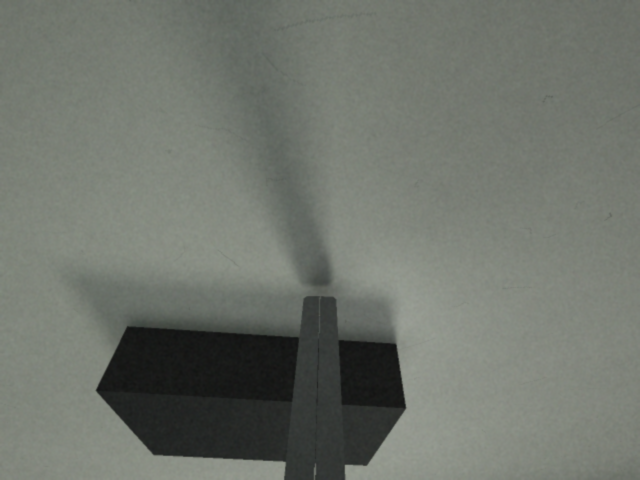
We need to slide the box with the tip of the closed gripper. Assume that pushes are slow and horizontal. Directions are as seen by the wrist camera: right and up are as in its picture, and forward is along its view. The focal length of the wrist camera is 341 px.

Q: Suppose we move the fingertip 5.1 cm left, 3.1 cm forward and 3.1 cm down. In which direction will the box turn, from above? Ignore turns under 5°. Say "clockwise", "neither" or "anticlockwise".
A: anticlockwise

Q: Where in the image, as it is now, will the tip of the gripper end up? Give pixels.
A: [211, 354]

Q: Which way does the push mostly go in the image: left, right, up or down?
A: left
